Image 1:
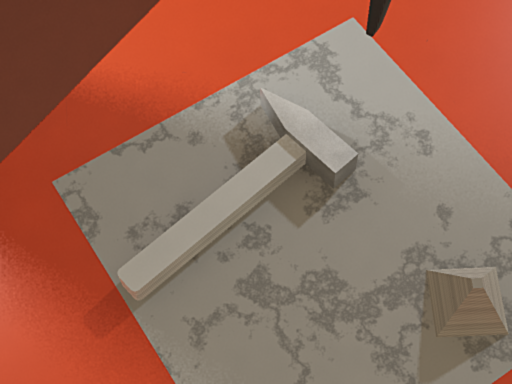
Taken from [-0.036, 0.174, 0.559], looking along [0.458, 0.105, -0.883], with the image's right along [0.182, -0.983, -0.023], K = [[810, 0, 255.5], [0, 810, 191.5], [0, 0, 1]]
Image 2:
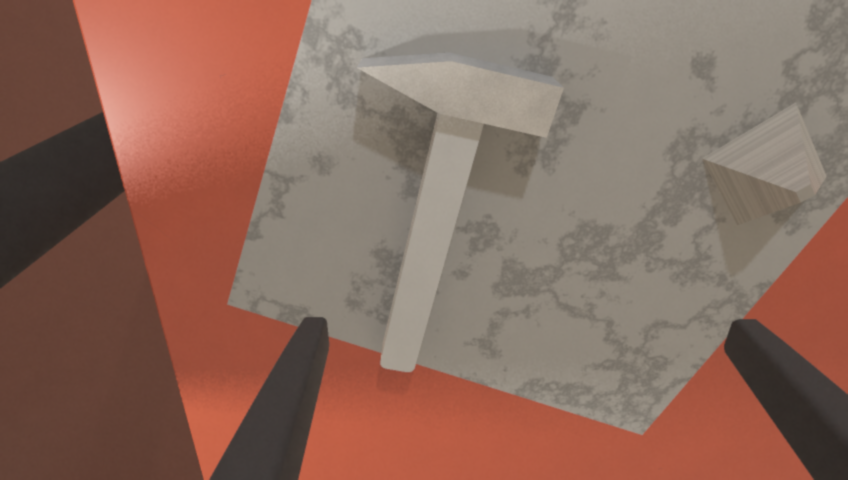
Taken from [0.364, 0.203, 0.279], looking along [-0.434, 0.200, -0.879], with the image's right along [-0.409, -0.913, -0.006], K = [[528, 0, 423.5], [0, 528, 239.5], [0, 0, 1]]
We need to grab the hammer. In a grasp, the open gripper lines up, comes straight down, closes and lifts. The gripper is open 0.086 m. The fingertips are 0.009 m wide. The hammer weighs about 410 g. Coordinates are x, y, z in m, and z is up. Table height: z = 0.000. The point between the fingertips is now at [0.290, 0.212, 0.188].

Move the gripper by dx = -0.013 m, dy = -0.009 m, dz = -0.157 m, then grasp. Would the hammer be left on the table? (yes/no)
yes

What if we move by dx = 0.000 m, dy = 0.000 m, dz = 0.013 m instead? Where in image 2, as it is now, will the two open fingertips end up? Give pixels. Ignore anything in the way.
[316, 376] and [762, 378]

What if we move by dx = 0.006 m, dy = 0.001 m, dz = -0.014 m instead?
[322, 277] and [689, 279]

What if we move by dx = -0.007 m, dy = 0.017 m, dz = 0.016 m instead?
[259, 436] and [687, 439]
